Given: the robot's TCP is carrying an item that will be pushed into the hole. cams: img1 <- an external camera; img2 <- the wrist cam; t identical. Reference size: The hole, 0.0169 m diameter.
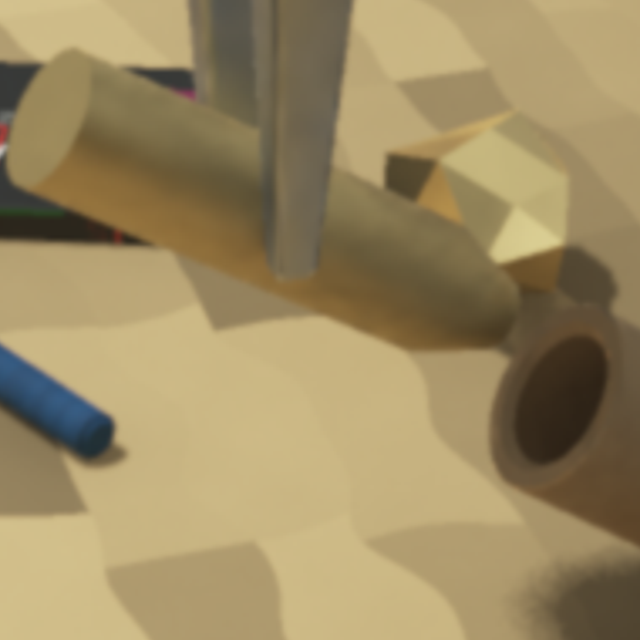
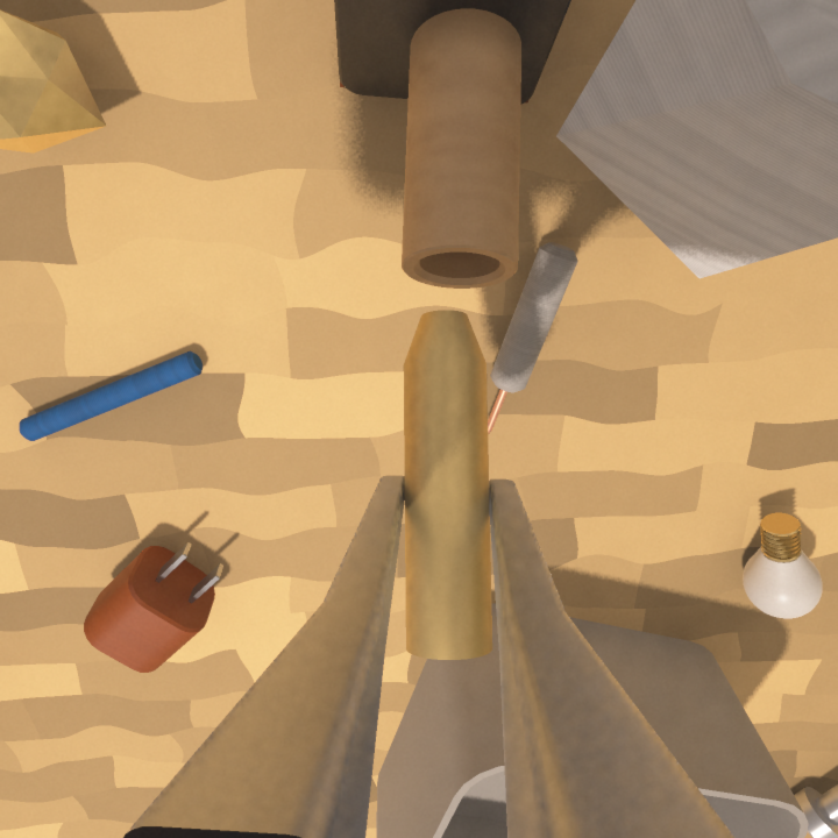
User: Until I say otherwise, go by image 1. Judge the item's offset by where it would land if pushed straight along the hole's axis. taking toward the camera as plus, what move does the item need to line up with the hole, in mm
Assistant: +1.9 mm
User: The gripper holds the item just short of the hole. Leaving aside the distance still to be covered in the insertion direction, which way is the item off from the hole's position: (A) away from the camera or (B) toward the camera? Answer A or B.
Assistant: A
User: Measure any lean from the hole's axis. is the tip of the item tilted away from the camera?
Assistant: yes
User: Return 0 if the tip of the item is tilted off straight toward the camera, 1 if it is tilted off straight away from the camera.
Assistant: 1
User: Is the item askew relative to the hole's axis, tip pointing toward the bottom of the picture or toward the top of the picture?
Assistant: Up
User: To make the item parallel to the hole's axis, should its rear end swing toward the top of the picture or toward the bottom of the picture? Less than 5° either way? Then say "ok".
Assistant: ok
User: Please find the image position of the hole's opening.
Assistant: [553, 395]
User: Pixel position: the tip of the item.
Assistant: [493, 314]
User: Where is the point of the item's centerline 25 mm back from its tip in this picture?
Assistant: [331, 242]
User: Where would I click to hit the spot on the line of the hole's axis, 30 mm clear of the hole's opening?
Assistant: [361, 300]
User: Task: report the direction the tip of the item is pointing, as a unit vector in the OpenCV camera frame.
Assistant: [0.80, 0.36, 0.47]
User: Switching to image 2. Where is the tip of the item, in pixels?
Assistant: [444, 316]
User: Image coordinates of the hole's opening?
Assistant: [459, 269]
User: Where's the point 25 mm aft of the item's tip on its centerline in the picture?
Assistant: [446, 440]
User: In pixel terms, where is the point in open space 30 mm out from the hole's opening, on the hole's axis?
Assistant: [455, 411]
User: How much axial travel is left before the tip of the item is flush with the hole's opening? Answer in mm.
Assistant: 11.6 mm
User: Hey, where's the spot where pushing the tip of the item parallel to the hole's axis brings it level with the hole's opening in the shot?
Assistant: [445, 260]
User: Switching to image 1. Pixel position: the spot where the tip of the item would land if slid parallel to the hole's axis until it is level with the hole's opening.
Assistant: [565, 350]
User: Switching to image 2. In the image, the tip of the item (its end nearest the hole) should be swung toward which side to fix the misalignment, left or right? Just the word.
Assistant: right
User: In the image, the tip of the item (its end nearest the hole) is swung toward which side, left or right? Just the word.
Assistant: left
